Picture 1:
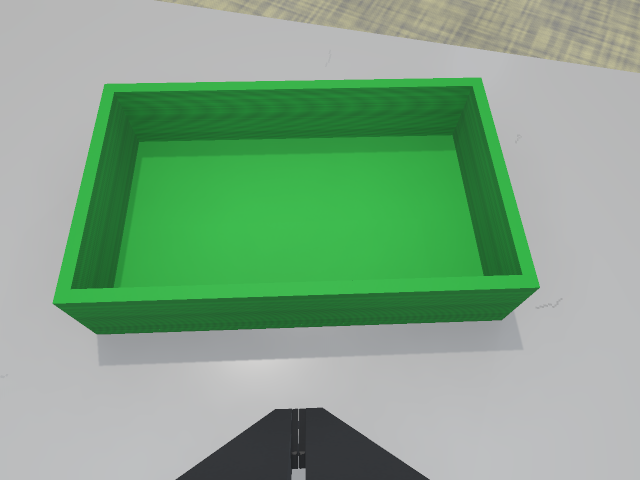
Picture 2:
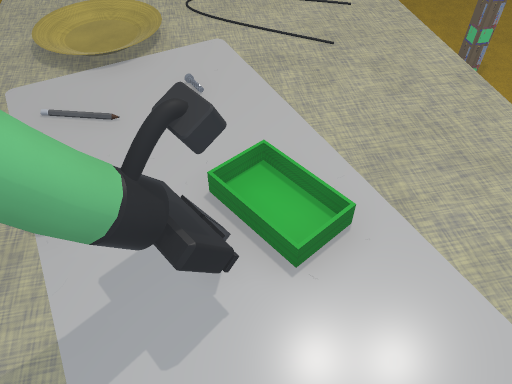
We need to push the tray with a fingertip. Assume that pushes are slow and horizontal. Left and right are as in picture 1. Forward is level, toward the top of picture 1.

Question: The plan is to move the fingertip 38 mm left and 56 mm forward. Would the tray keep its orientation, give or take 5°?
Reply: No

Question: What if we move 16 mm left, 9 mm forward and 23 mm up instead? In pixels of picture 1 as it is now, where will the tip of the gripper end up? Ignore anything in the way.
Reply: [231, 362]
